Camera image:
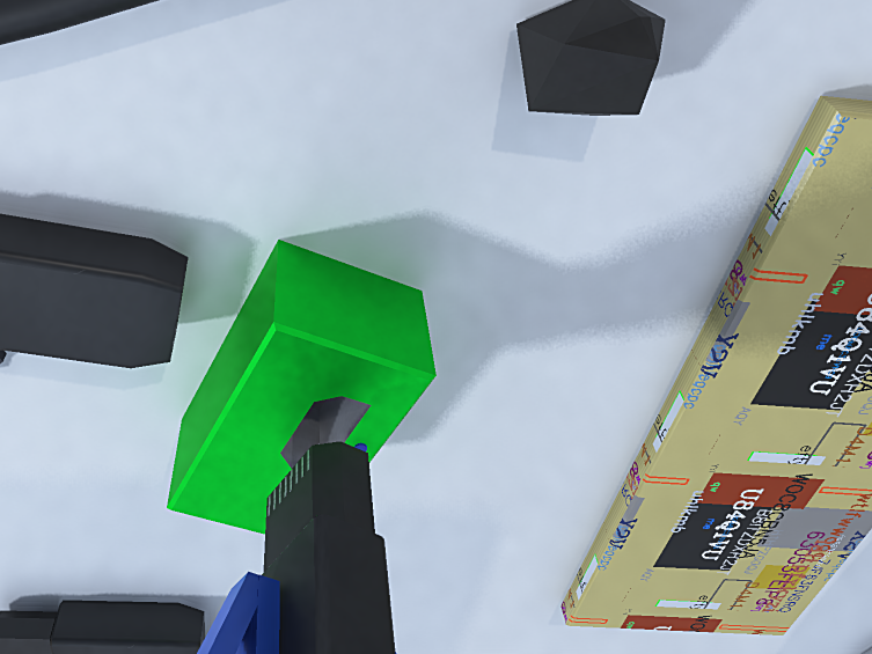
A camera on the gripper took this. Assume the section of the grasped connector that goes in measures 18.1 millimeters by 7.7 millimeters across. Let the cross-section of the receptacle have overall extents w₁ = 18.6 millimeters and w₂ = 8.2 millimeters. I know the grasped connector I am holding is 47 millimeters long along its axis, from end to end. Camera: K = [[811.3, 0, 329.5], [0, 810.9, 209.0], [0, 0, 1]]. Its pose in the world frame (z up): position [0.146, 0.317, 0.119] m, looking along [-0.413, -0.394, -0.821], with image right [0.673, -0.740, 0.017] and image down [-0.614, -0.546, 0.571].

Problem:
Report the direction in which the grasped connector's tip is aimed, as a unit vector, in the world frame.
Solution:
[-0.05, -0.04, -1.00]
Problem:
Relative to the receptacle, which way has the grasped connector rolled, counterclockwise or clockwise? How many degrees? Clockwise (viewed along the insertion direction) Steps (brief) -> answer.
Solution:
Across its tip, its midline runs from [288, 470] to [334, 489]
Matched to the receptacle, that would run from [287, 472] to [335, 487]
So it's rolled about 7° clockwise
Answer: 7° clockwise
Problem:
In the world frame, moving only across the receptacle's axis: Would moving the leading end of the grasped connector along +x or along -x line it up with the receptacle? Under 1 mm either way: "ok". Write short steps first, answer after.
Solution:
Move right ≈ 1.4 mm, along [0.67, -0.74, 0.00]
Move farther from the camera ≈ 0.7 mm, along [-0.74, -0.67, 0.00]
x: 1.4 × 0.67 + 0.7 × -0.74 = 0.4 mm
Answer: ok
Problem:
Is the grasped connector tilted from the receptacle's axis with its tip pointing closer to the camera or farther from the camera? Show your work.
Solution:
If it were straight, the grasped connector would be seen about 53° from end-on
It's seen about 50° from end-on
Its rear end leans 53 - 50 = 3° closer to the camera, so its tip points farther from the camera
Answer: Farther
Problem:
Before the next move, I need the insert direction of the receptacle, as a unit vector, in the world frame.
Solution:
[0.00, 0.00, -1.00]
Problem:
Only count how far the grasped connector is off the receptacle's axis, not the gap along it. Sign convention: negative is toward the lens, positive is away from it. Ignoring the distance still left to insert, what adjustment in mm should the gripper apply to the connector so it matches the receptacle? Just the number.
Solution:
0.7
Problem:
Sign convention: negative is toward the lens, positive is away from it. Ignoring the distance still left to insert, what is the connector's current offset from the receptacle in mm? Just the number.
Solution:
-0.7
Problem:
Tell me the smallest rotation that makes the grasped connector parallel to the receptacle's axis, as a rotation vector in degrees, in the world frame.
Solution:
[2, -3, 0]
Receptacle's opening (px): [320, 435]
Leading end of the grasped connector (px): [311, 479]
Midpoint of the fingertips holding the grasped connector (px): [307, 602]
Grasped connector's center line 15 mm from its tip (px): [312, 572]
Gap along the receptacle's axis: 8.7 mm
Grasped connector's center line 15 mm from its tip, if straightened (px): [311, 577]
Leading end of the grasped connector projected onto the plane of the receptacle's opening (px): [311, 432]
